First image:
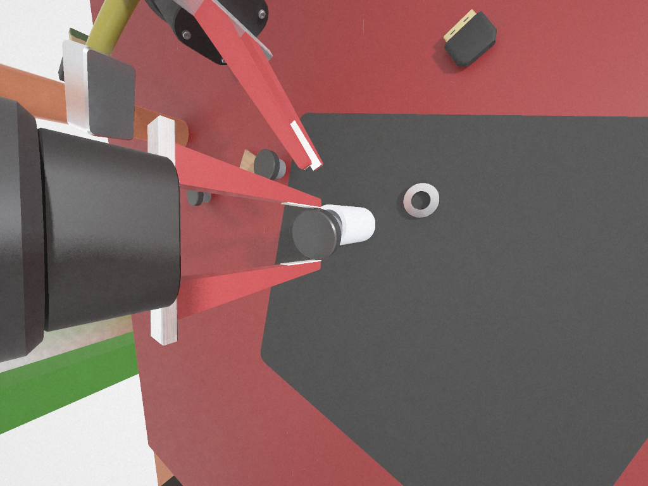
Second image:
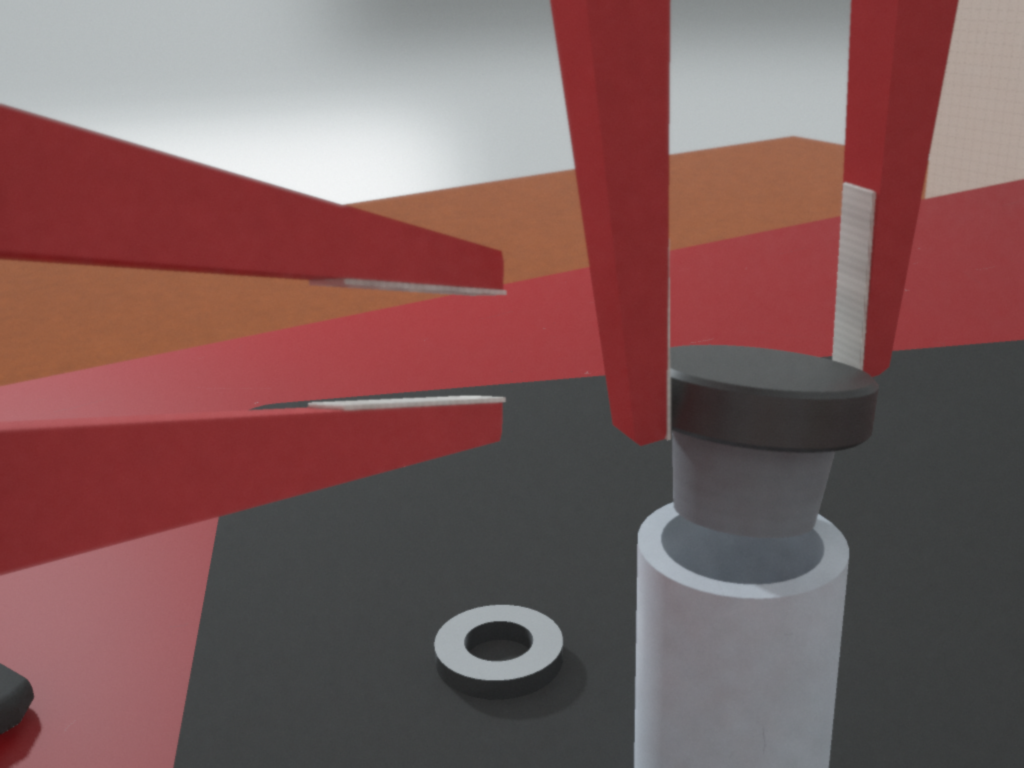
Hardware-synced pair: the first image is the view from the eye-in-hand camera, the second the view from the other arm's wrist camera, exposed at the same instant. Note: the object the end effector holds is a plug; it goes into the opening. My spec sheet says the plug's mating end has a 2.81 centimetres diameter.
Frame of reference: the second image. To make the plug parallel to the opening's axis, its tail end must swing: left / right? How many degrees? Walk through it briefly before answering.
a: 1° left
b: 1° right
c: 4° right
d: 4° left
Leading end at x=743, y=513
20 mm back along its center line: x=756, y=404
If it were straight, that would be at x=749, y=410
The difference has a component of 7.5 px right
At about 5.89 px/mm, that's 7.5 / 5.89 = 1.3 mm
Its tail end leans asin(1.3 / 20) = 4° that way, so its leading end points left
So: d
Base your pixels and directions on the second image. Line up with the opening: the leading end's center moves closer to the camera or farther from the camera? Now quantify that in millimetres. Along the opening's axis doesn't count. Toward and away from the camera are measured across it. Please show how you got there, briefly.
The second image: leading end at x=743, y=513, opening at x=741, y=541
The first image: leading end at x=329, y=228, opening at x=328, y=225
Let g be the gap along the axis, d the offset away from the second image's camera, and s the offset to the right in the second image
s ≈ 0.0 mm
In the second image it looks 5.1 mm out along the axis: 0.87 g + 0.49 d = 5.1
In the first image it looks -0.7 mm out along the axis: 0.57 g - 0.64 d + 0.51 s = -0.7
Solving: g = 3.5 mm, d = 4.2 mm
So: 4.2 mm closer
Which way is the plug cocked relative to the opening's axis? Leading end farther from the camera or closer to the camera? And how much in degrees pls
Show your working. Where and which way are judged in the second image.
If it were straight, the plug would be seen about 62° from end-on
It's seen about 72° from end-on
Its tail end leans 72 - 62 = 10° farther from the camera, so its leading end points closer to the camera
So: 10° closer
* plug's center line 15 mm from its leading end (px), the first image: x=320, y=232
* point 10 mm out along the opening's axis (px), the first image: x=321, y=226
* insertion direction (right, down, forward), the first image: [0.58, -0.08, 0.81]
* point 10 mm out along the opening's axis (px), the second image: x=744, y=490
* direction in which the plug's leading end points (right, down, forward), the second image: [-0.07, 0.97, 0.22]
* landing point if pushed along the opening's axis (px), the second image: x=742, y=530
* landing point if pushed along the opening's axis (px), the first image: x=331, y=228
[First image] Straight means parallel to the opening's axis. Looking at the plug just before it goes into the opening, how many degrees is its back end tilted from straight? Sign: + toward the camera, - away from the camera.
+6°
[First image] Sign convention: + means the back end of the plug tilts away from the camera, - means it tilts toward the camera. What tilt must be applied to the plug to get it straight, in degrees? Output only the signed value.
+6
